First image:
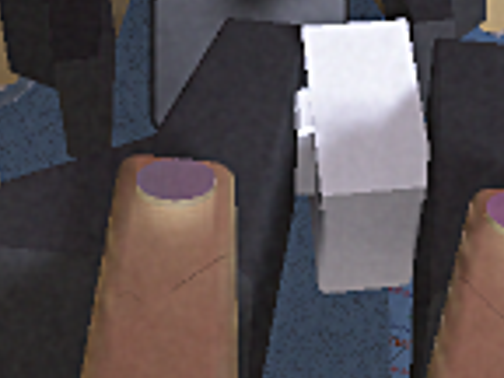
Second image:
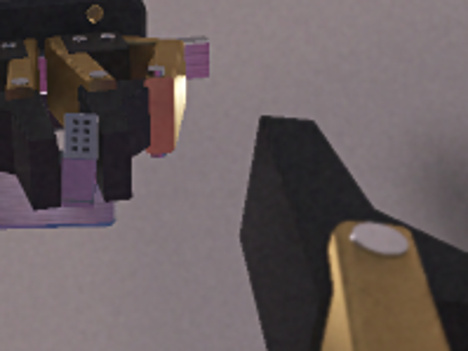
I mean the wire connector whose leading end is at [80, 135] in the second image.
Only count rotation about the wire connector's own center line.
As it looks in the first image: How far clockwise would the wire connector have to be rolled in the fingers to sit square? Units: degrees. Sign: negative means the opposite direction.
+12

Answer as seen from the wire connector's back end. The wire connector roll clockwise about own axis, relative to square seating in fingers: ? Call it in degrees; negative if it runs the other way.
-12

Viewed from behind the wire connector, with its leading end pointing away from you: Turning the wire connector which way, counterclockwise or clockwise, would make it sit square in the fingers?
clockwise
